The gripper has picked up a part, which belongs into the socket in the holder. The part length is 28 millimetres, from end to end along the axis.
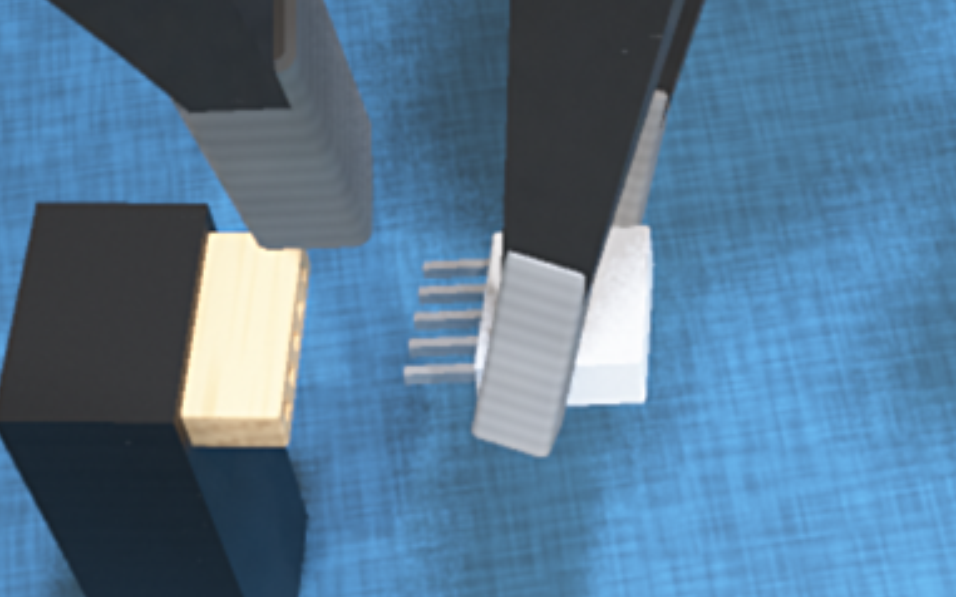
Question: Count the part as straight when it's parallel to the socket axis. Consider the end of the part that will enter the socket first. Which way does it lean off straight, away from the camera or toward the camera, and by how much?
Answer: Away from the camera, 3°

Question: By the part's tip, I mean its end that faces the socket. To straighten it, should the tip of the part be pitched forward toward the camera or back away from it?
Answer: The tip should be pitched forward toward the camera.

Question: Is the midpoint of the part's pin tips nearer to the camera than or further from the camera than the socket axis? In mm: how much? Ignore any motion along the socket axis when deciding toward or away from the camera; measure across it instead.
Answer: Nearer, 4.1 mm

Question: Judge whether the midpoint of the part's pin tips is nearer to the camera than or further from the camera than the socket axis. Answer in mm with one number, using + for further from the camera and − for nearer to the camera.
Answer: -4.1

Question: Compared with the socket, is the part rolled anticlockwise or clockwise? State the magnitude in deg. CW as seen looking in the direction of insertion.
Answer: Clockwise, 16°

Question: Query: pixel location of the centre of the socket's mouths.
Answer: (295, 338)

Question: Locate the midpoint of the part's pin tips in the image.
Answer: (415, 321)

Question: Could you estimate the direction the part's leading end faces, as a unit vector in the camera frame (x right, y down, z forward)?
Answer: [-1.00, 0.04, 0.08]

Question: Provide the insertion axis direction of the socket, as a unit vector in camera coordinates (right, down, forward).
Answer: [-1.00, -0.01, 0.03]

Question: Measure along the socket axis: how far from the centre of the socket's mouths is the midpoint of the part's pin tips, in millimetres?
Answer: 15.4 mm

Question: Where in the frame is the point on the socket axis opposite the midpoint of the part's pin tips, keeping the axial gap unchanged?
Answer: (419, 338)

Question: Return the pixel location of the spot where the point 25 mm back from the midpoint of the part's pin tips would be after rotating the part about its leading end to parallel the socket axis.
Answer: (620, 322)

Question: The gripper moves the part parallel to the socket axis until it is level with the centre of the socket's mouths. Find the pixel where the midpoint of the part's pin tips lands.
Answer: (289, 320)

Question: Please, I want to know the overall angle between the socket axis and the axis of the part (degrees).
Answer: 4°
